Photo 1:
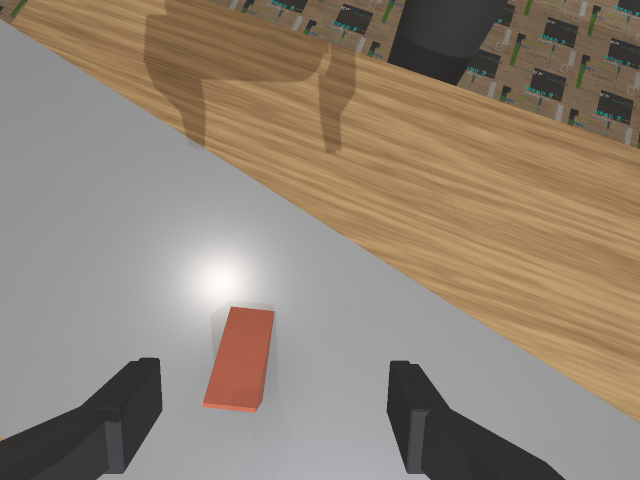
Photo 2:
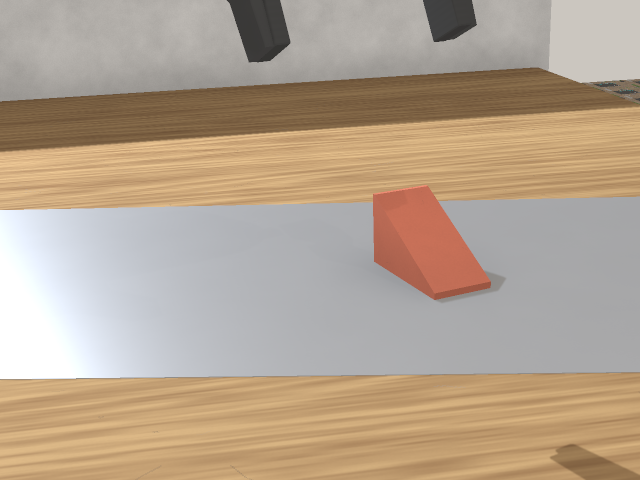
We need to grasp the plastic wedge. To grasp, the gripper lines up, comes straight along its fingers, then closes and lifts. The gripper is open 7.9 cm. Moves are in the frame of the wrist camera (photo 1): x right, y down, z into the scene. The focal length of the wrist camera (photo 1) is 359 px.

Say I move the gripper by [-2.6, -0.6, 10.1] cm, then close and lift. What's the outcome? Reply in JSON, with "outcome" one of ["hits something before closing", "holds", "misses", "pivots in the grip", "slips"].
{"outcome": "holds"}

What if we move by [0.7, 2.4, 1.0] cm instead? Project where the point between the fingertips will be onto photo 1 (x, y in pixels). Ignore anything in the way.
[298, 438]

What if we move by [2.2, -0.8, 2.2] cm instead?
[336, 343]
